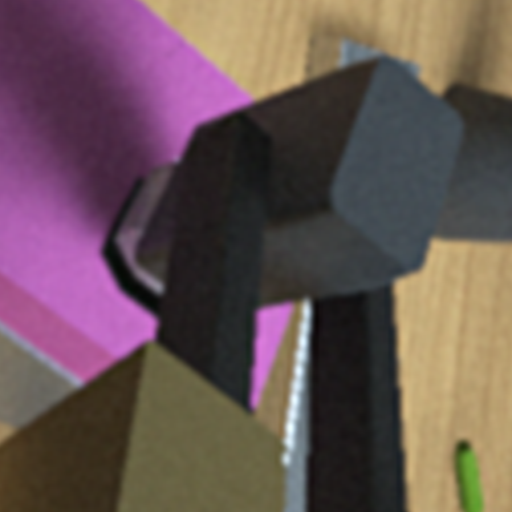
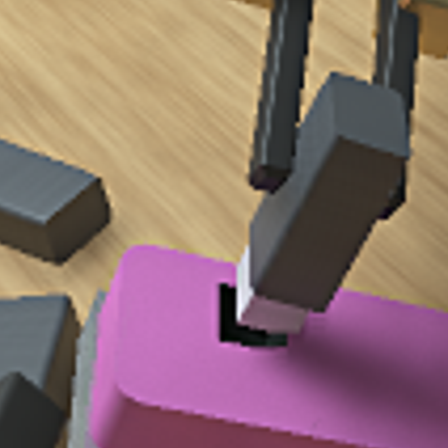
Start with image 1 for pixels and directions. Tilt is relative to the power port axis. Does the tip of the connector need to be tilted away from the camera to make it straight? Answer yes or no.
no
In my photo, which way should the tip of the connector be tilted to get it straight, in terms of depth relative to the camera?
Toward the camera
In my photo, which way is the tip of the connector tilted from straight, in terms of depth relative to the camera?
Away from the camera
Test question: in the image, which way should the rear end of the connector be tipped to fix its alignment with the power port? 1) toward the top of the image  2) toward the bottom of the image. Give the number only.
2
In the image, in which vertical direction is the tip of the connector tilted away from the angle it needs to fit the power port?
Down
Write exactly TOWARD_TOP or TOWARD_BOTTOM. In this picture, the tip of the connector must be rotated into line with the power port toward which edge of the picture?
TOWARD_TOP
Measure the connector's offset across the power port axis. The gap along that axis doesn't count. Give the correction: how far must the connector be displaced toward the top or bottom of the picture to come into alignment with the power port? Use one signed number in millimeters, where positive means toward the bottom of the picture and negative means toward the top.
+1.2 mm
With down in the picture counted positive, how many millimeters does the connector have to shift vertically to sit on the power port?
1.2 mm
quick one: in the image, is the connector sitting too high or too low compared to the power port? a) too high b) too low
a
